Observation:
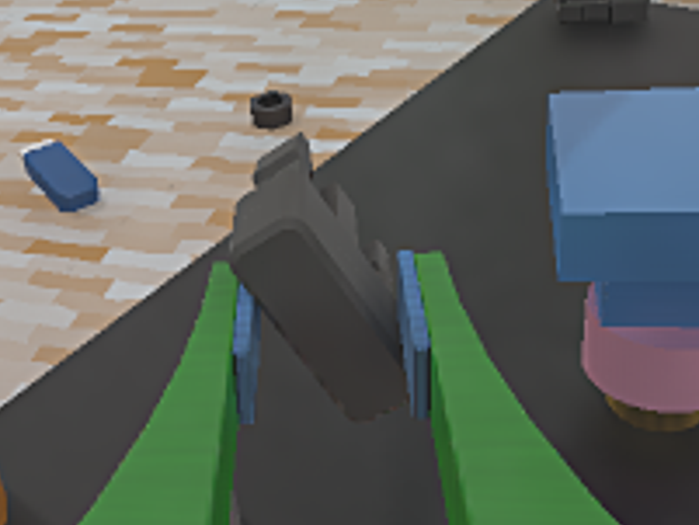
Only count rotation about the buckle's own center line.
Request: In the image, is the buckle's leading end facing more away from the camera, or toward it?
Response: away
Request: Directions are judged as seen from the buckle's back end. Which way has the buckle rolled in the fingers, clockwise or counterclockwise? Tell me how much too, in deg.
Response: counterclockwise, 31 degrees
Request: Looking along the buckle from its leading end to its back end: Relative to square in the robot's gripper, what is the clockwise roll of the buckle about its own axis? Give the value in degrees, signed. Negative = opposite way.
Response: 31
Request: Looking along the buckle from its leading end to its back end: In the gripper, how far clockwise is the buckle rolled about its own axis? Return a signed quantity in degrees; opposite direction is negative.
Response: 31
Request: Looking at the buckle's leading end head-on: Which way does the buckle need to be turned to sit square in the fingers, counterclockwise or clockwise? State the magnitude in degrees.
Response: counterclockwise, 31 degrees
